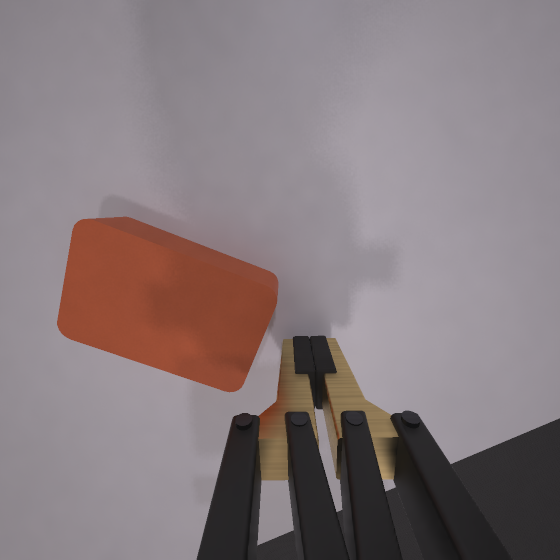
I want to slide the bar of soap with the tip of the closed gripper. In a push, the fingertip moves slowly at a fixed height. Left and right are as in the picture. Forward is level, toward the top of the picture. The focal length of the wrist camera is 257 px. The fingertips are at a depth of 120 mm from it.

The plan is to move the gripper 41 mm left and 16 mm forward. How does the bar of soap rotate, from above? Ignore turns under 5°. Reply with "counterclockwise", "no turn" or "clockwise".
no turn

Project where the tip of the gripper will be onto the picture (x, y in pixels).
(220, 320)

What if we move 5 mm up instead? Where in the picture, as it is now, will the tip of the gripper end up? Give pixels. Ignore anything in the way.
(310, 358)

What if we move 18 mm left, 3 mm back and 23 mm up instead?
(268, 392)

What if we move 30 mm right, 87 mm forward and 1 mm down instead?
(395, 147)

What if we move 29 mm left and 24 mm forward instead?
(245, 304)
